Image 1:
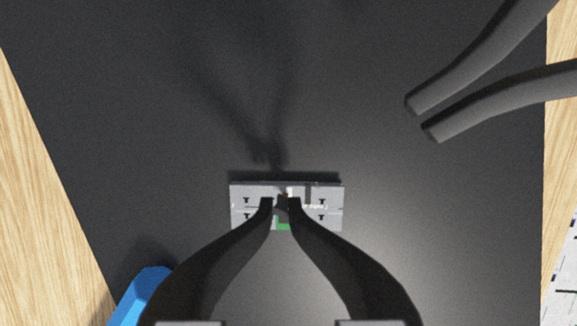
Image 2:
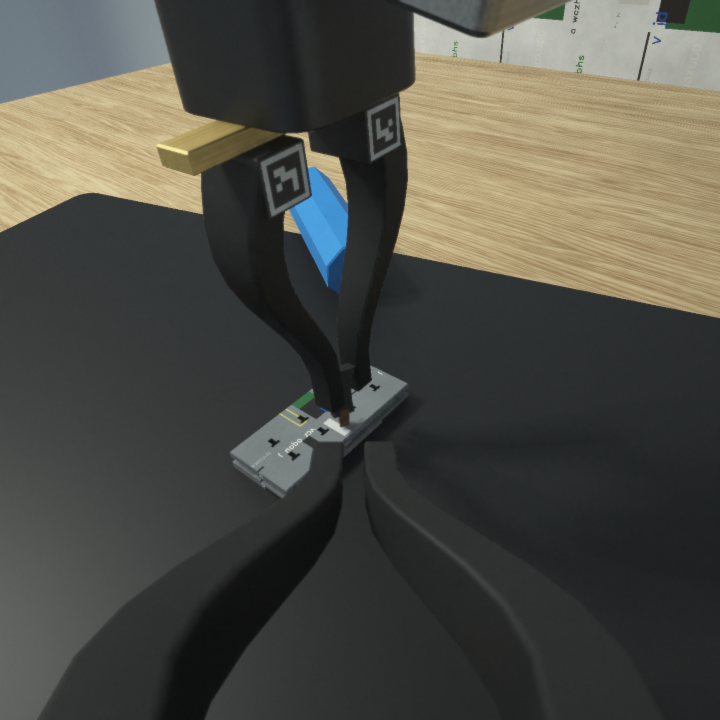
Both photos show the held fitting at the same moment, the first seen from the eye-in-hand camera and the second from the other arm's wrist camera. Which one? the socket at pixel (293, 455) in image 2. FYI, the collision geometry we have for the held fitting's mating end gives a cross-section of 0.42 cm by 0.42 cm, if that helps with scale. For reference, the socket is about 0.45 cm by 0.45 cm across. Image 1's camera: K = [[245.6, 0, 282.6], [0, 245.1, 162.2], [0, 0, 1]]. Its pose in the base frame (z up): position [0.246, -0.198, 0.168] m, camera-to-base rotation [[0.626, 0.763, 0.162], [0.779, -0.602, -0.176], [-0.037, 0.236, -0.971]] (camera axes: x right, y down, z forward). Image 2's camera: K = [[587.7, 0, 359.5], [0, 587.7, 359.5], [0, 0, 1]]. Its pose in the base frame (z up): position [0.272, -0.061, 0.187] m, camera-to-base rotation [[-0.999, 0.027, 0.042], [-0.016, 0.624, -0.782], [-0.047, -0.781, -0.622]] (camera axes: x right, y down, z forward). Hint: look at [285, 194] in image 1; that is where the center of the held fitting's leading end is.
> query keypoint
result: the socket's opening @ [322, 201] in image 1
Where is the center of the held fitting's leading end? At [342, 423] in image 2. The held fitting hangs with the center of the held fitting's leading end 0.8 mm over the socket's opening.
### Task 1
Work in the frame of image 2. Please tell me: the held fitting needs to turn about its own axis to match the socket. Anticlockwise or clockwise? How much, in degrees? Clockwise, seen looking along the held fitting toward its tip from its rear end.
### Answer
Hard to tell from this view: probably between 4° anticlockwise and 35° anticlockwise. I'd look again from closer, or from another side.

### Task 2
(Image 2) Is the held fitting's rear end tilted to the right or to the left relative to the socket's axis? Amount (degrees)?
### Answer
4° right

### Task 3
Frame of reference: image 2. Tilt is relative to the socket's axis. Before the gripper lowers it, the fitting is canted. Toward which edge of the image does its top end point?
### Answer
Right

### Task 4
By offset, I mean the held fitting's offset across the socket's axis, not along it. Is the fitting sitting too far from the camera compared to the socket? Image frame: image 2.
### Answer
Yes

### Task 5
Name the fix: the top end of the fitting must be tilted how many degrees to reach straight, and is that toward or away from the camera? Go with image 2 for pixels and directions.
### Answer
3 degrees toward the camera

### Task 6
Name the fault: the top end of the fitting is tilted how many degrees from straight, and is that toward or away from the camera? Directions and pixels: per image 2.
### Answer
3 degrees away from the camera

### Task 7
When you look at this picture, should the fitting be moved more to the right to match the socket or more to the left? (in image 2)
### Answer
left

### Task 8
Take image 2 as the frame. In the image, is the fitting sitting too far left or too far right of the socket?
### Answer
Right

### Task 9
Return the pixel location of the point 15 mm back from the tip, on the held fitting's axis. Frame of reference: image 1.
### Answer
[282, 203]

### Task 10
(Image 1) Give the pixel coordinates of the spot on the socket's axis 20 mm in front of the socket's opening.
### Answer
[325, 214]

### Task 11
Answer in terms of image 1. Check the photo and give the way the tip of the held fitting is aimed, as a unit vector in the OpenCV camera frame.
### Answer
[0.12, -0.23, 0.97]

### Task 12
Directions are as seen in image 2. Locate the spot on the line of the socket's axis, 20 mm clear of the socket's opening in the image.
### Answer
[287, 419]

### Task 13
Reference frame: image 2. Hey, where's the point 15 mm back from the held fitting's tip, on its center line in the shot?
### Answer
[342, 396]

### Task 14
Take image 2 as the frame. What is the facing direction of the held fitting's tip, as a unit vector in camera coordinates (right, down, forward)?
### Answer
[-0.01, 0.82, 0.58]

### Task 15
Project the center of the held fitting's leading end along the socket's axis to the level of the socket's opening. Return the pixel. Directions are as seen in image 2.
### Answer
[342, 424]

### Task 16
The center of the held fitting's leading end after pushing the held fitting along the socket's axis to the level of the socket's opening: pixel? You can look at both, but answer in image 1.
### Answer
[285, 194]
